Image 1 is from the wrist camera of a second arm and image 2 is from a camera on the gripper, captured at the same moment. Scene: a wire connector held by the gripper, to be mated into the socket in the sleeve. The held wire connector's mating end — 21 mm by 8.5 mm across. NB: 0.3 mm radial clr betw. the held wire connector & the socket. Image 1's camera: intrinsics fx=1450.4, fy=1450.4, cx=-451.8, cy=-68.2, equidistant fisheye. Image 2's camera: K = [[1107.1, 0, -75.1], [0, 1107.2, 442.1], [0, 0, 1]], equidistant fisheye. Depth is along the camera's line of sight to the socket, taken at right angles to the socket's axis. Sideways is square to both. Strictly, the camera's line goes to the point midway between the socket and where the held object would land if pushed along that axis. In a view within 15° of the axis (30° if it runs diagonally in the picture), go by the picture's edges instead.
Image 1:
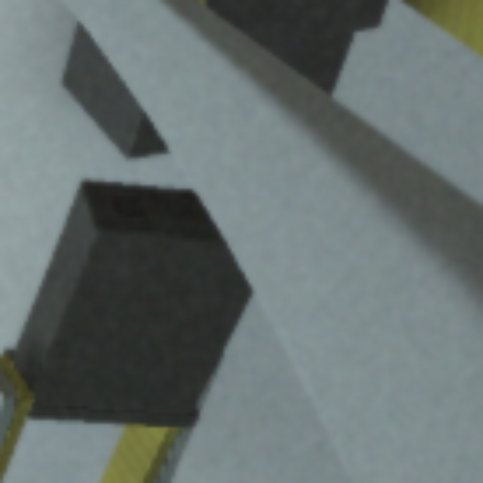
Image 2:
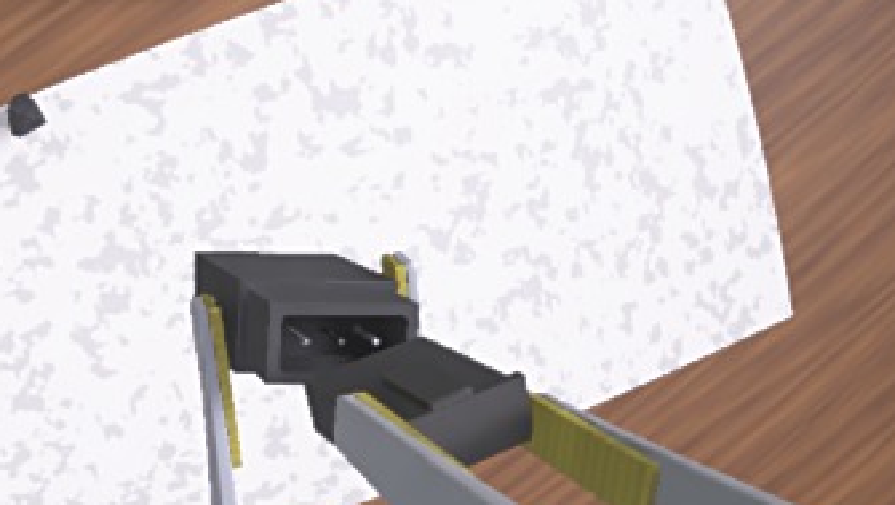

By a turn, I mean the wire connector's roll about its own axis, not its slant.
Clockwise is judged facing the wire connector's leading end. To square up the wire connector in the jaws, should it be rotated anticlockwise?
Yes
